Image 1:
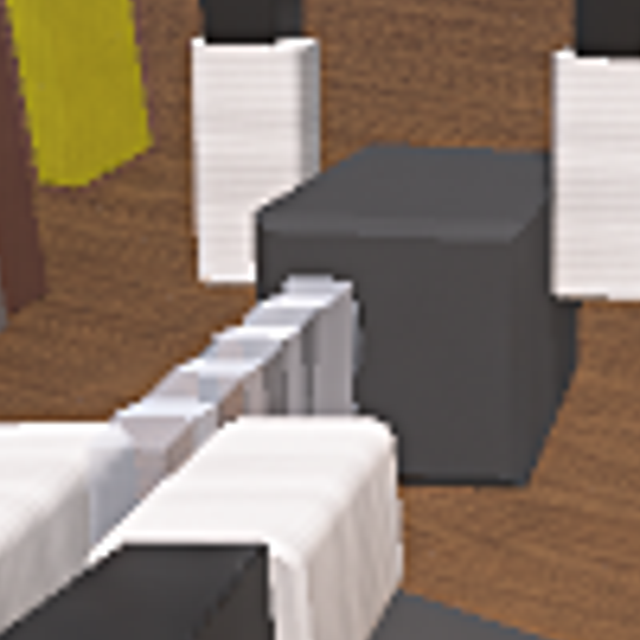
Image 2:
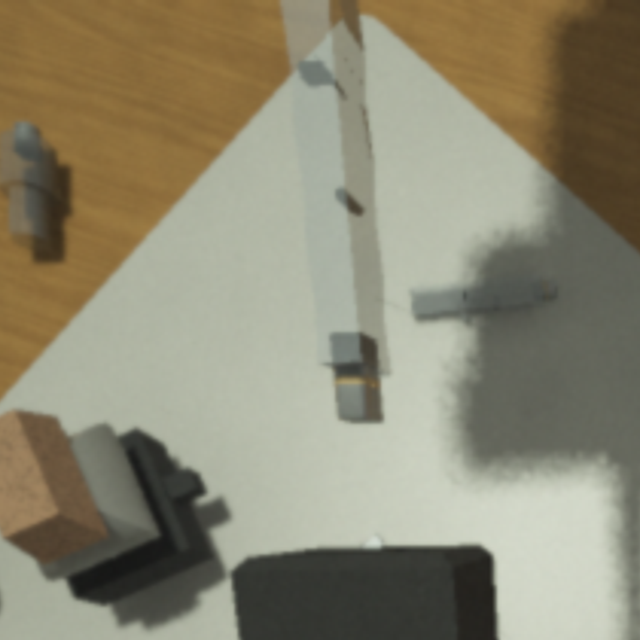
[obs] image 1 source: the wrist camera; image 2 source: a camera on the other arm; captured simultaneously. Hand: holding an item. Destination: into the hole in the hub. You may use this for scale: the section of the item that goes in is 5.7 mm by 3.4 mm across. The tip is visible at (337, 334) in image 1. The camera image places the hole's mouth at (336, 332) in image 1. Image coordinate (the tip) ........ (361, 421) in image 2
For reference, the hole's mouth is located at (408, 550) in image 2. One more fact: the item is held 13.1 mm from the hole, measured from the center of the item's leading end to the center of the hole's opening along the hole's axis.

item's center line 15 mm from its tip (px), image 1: (290, 380)
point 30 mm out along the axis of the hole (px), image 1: (239, 426)
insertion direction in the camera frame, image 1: [0.03, -0.30, 0.95]
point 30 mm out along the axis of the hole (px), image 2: (384, 246)
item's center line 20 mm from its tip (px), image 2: (341, 203)
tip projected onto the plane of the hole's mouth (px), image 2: (373, 551)
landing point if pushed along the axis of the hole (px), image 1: (372, 300)

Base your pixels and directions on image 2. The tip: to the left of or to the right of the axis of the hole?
left

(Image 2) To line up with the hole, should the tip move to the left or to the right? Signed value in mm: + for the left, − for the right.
-3.7

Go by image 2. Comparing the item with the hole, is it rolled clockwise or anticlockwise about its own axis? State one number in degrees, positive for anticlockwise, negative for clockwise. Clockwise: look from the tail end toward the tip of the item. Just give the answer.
0

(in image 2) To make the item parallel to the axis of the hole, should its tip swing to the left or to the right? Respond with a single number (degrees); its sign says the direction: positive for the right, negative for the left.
0

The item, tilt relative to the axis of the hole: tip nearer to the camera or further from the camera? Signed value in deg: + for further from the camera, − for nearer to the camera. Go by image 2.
0

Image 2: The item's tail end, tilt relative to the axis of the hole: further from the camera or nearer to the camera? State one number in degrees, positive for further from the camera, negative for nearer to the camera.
0

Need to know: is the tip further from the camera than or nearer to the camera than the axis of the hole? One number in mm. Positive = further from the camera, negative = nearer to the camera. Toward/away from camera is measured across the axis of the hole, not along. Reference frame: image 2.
-1.8

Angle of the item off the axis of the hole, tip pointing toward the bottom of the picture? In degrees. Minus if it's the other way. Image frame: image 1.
0

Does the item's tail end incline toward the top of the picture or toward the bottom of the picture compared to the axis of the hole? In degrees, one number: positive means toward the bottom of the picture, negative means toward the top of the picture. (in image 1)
0
